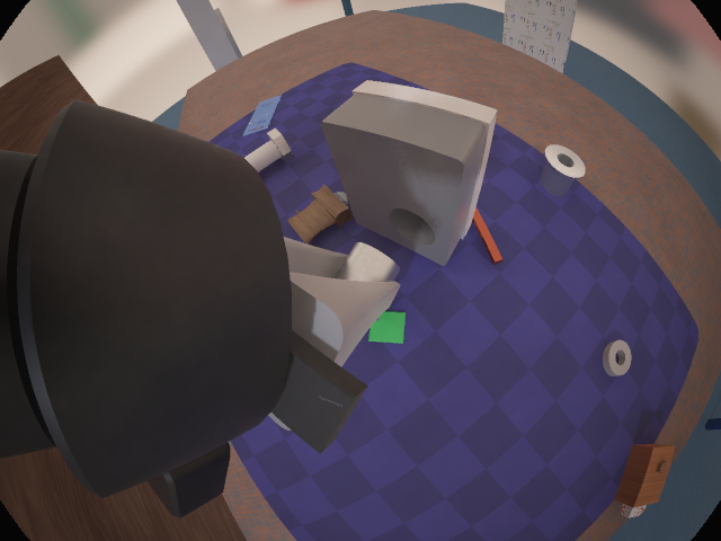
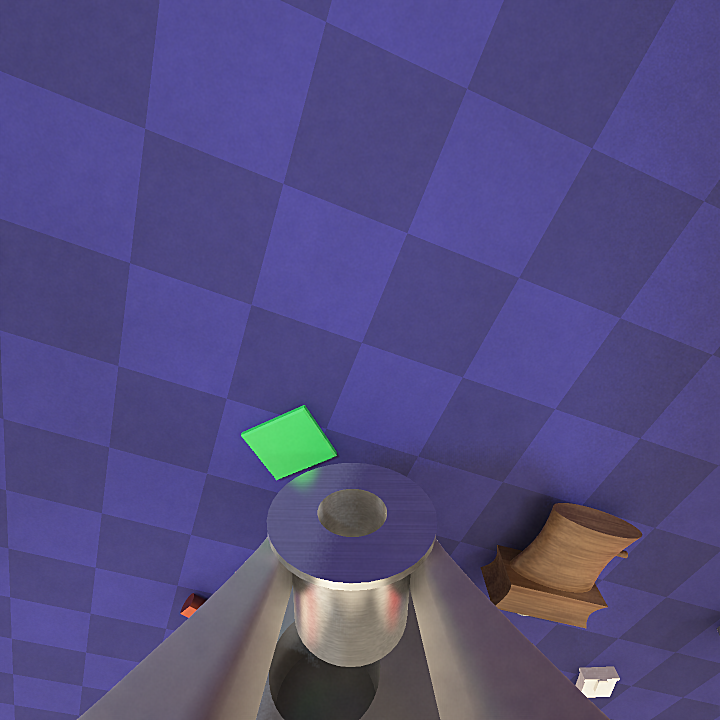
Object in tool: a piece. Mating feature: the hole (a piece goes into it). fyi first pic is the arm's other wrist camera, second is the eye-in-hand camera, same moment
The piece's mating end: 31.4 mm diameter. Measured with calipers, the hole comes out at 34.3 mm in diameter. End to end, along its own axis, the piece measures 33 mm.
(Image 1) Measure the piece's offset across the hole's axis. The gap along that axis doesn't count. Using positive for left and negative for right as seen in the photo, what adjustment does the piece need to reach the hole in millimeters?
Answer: -6.9 mm
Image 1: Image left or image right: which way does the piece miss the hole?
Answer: Image left
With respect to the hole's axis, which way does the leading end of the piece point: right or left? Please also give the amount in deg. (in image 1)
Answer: Left, 3°
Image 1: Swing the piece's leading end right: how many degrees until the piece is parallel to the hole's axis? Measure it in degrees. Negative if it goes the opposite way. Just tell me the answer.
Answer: 3
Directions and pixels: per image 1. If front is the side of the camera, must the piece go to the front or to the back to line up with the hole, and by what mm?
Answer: To the front, 3.5 mm.
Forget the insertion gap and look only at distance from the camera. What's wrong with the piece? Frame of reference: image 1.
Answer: Too far from the camera.
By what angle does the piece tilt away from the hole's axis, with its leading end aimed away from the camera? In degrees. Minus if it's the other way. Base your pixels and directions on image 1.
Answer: -7
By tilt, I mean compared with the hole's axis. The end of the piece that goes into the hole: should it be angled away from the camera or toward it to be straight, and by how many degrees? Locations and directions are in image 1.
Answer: Away from the camera, 7°
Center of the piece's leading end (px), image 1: (377, 256)
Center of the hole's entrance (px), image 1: (411, 227)
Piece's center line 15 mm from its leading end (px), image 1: (364, 277)
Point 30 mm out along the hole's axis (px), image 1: (386, 264)
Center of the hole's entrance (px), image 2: (325, 664)
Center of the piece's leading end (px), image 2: (351, 607)
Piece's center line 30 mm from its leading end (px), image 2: (352, 521)
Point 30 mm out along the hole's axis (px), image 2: (323, 605)
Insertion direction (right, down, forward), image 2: [-0.02, 0.89, 0.45]
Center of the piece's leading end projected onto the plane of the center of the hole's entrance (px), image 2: (349, 661)
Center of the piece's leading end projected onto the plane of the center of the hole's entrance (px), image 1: (401, 223)
